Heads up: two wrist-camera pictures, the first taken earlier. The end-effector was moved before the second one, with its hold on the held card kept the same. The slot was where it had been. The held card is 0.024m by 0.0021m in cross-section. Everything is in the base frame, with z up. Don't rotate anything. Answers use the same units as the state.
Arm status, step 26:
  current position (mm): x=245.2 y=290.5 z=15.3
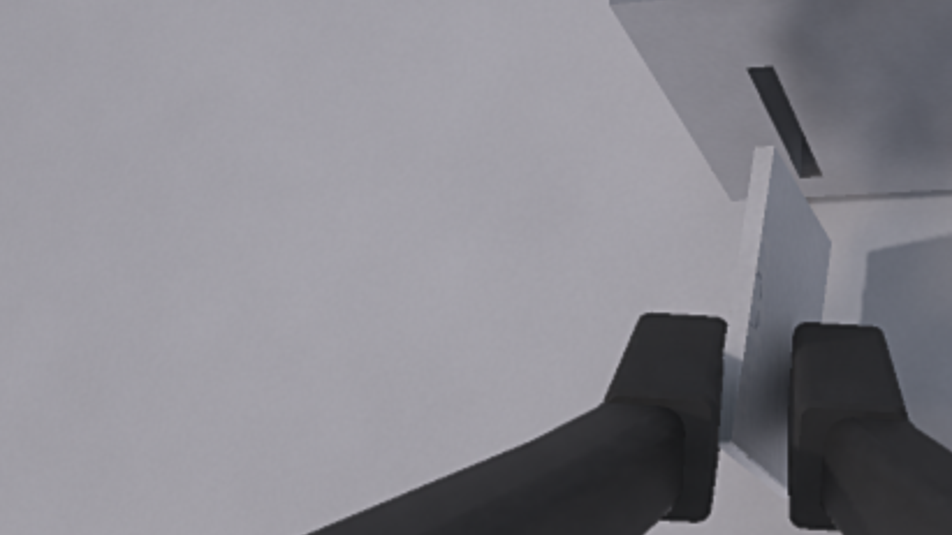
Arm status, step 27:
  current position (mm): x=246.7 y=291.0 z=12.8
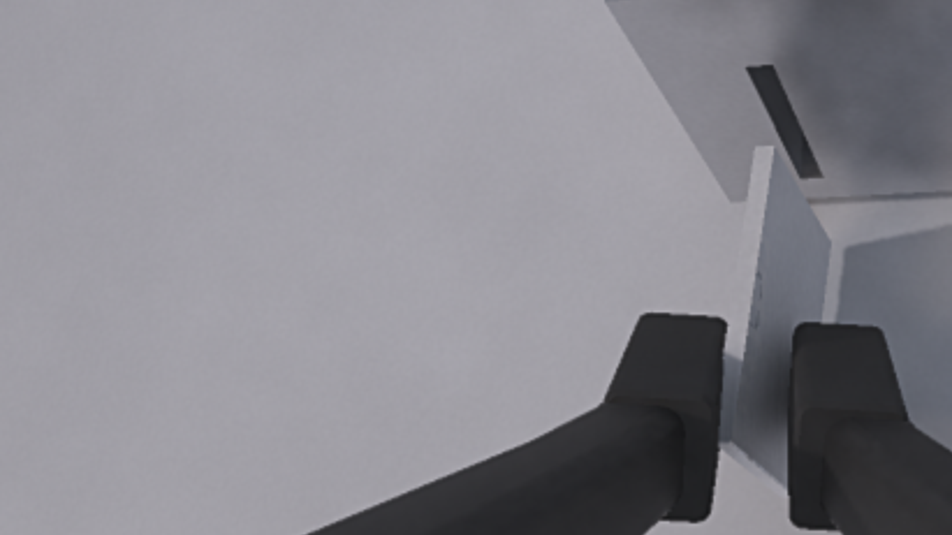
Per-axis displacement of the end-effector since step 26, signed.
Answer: x=1.5 y=0.5 z=-2.5

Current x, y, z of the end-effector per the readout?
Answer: x=246.7 y=291.0 z=12.8
